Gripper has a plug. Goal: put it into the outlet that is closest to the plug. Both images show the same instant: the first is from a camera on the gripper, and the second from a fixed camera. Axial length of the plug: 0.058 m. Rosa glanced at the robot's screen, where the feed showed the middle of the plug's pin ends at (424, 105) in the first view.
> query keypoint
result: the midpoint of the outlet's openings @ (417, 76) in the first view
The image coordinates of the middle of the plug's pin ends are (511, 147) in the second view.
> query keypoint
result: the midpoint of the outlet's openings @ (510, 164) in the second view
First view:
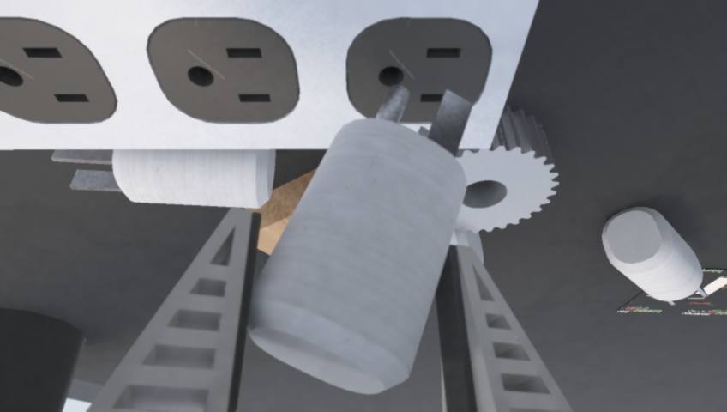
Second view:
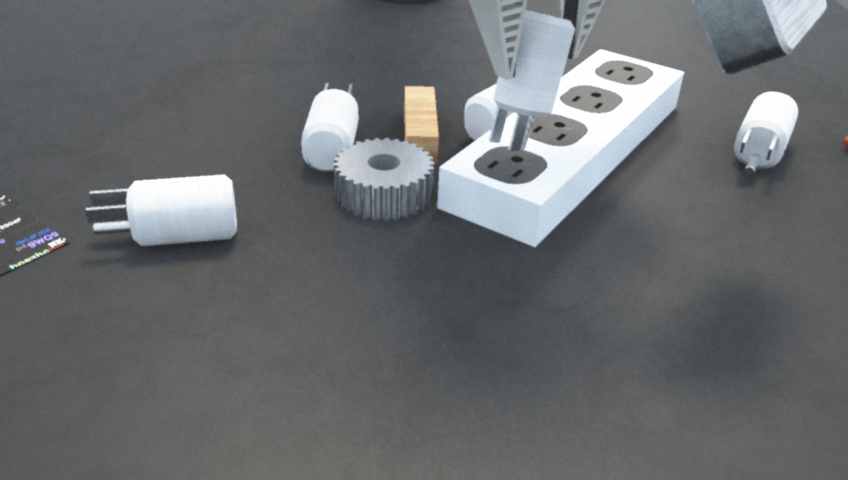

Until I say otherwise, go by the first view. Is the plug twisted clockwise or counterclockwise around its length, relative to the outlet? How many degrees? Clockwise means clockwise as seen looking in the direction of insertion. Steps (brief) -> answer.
Across its leading end, its midline runs from (390, 87) to (457, 123)
Matched to the outlet, that would run from (388, 95) to (461, 114)
So it's rolled about 19° clockwise
Answer: 19° clockwise

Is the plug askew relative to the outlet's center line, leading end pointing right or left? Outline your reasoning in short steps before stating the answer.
Leading end at (424, 105)
50 mm back along its center line: (336, 312)
If it were straight, that would be at (451, 330)
The difference has a component of 111.5 px left
At about 6.34 px/mm, that's 111.5 / 6.34 = 17.6 mm
Its back end leans asin(17.6 / 50) = 21° that way, so its leading end points right
Answer: Right
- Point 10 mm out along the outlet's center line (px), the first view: (420, 107)
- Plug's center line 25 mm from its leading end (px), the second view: (526, 92)
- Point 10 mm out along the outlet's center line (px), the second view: (512, 145)
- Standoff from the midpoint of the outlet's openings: 9.3 mm
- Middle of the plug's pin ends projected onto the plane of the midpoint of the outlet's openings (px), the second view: (509, 165)
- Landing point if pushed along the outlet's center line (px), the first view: (420, 76)

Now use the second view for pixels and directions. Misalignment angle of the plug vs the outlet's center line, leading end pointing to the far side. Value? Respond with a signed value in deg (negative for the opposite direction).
-19
